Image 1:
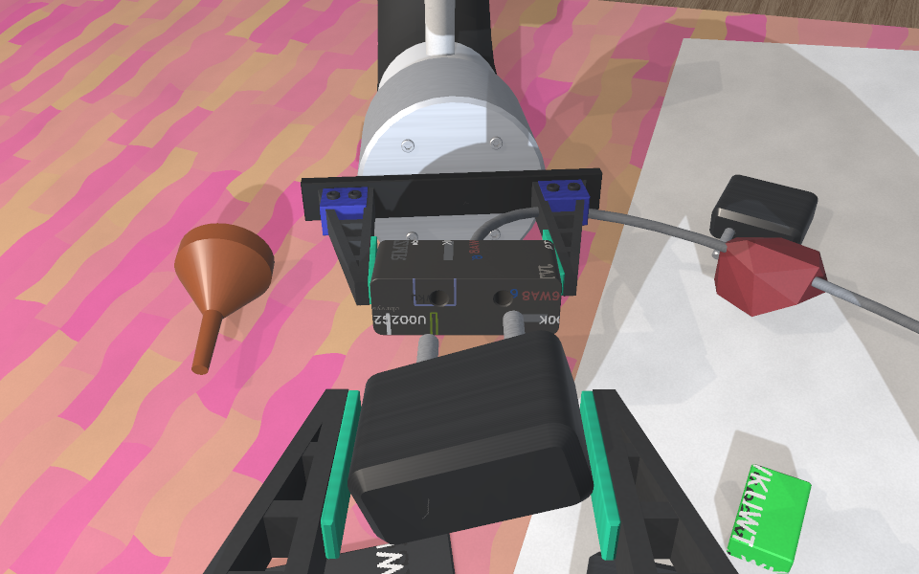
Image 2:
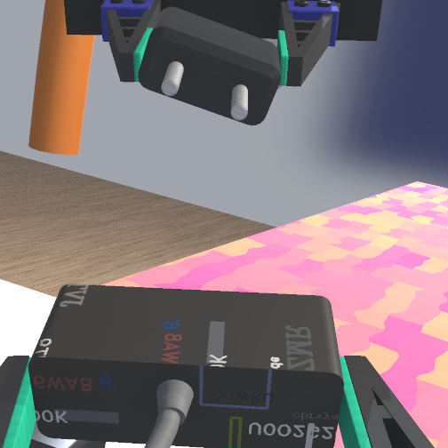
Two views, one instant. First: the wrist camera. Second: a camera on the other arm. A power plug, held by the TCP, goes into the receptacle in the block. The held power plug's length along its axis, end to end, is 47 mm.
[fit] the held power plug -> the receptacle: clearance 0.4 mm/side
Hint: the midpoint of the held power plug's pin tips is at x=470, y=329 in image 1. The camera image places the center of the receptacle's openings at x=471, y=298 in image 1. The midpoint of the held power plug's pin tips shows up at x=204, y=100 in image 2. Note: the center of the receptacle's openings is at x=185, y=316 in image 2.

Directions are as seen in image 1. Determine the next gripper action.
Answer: Roll the power plug 18.5 degrees clockwise, as seen from its tail end. Shift the power plug 27.9 mm farther from the camera. Then guide it straight in.
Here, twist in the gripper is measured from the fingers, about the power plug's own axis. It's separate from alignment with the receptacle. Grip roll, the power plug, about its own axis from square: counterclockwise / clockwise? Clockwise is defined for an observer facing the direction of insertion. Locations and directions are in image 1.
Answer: Counterclockwise
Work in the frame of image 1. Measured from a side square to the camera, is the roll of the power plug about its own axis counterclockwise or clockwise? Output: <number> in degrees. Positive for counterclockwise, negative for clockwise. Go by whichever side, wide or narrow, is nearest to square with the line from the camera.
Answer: +18.5
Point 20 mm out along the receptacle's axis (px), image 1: x=471, y=338
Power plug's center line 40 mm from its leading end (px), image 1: x=470, y=466
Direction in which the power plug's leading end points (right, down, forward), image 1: [0.01, -0.52, 0.85]
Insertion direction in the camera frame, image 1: [0.01, -0.52, 0.85]
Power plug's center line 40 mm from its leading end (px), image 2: x=212, y=57
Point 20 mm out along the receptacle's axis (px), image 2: x=193, y=265
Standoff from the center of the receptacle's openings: 55.5 mm
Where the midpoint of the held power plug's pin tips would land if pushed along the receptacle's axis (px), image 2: x=186, y=197
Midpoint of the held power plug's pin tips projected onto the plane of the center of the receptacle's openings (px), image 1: x=470, y=214
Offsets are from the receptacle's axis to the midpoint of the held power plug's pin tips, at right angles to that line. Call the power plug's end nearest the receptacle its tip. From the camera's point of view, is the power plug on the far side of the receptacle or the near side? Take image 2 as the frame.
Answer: The near side
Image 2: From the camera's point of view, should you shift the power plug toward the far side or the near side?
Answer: The far side
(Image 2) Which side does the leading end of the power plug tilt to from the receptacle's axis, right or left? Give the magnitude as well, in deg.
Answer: 0.0 degrees
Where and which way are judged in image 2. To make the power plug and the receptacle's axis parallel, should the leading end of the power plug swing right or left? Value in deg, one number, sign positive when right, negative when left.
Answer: 0.0
